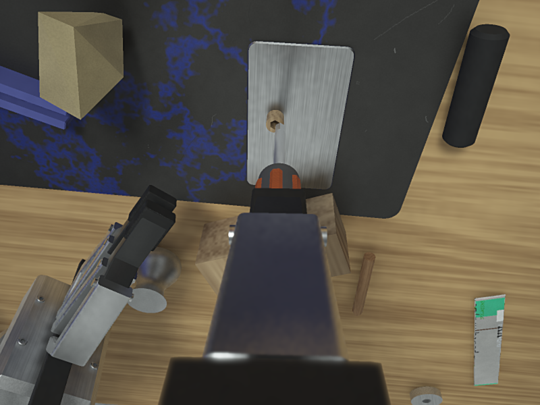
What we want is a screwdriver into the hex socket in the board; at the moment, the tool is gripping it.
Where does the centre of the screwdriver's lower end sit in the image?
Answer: (280, 127)
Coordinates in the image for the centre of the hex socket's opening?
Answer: (274, 124)
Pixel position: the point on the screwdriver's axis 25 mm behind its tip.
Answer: (279, 145)
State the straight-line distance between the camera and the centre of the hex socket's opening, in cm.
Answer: 24.5 cm
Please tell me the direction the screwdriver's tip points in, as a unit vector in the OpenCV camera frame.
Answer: [0.03, -0.51, 0.86]
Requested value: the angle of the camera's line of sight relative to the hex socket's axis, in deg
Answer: 31
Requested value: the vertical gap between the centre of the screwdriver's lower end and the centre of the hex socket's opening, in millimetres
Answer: 2.6
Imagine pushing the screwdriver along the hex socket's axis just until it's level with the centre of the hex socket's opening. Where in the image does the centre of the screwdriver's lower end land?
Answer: (280, 124)
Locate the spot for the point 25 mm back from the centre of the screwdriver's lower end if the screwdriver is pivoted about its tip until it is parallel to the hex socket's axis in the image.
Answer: (278, 152)
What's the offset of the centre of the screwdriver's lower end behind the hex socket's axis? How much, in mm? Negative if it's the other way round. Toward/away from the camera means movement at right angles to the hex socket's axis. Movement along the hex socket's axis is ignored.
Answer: -0.3
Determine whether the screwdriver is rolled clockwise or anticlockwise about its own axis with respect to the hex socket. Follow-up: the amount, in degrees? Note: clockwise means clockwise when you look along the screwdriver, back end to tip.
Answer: 3 degrees anticlockwise
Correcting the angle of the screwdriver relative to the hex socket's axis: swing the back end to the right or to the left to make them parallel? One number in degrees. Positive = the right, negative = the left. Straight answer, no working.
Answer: -1
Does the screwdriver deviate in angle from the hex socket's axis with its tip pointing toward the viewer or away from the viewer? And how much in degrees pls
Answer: 10 degrees away
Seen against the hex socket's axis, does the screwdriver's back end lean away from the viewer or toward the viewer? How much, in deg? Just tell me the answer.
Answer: 10 degrees toward
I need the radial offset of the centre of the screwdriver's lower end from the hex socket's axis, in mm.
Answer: 2.9
